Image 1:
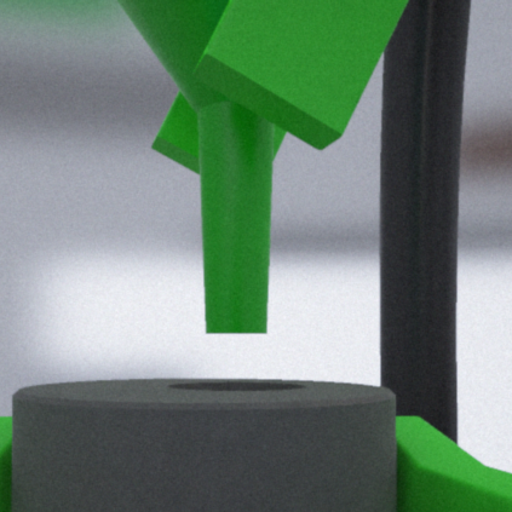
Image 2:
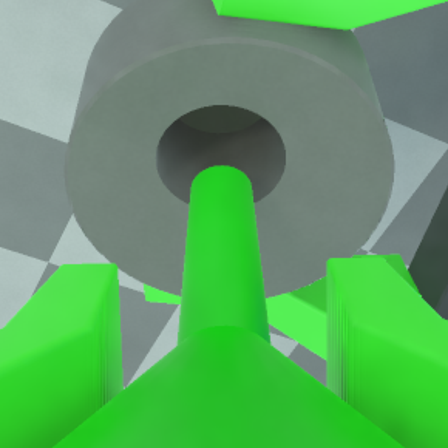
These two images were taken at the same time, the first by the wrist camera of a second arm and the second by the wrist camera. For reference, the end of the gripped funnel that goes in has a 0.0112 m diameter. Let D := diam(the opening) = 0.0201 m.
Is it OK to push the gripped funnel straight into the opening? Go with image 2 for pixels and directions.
Yes. It's lined up and straight, so push it straight in.
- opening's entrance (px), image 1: (236, 386)
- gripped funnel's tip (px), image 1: (236, 333)
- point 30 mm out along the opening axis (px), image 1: (236, 179)
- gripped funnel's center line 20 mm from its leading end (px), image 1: (236, 196)
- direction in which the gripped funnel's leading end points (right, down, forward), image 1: [0.00, 1.00, -0.02]
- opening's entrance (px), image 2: (220, 160)
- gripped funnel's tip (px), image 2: (221, 190)
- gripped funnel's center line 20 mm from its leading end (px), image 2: (222, 286)
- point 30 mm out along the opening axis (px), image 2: (223, 300)
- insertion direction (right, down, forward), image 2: [0.00, -0.56, 0.83]
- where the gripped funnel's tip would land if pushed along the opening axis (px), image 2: (220, 160)
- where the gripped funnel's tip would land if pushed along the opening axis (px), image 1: (236, 386)
